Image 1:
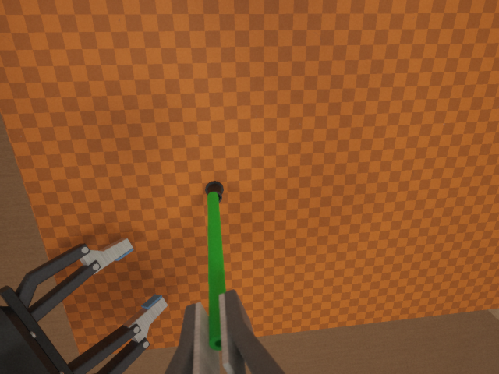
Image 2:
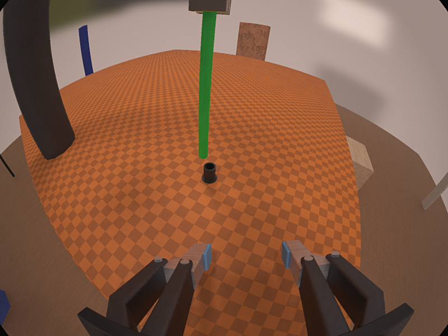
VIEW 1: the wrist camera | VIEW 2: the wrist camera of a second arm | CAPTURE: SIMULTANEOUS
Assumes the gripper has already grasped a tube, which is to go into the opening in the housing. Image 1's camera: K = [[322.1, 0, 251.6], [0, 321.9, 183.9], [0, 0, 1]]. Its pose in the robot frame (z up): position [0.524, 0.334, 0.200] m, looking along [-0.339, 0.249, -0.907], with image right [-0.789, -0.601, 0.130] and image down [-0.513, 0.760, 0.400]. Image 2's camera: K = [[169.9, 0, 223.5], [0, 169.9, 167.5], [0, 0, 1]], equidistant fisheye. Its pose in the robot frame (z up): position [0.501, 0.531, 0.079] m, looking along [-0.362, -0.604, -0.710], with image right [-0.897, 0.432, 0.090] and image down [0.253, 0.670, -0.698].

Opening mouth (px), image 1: (214, 197)
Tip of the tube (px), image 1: (212, 196)
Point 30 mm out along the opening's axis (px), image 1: (215, 215)
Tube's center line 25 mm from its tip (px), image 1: (213, 212)
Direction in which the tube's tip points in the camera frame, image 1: [-0.13, -0.40, 0.91]
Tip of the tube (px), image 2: (203, 155)
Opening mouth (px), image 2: (209, 166)
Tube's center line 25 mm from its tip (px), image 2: (203, 133)
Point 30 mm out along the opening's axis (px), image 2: (210, 141)
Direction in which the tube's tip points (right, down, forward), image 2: [-0.09, 0.70, 0.71]
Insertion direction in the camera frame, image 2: [-0.09, 0.70, 0.71]
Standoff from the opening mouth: 11.3 mm
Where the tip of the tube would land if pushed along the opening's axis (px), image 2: (203, 164)
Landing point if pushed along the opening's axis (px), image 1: (212, 190)

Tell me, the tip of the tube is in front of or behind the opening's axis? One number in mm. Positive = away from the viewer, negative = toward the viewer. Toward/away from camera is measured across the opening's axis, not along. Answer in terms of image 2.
2.0

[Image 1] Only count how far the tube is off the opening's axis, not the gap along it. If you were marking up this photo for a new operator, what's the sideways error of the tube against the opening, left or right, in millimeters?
Left, 1.5 mm

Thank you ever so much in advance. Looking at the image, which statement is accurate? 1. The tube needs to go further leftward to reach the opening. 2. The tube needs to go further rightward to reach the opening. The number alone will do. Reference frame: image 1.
2
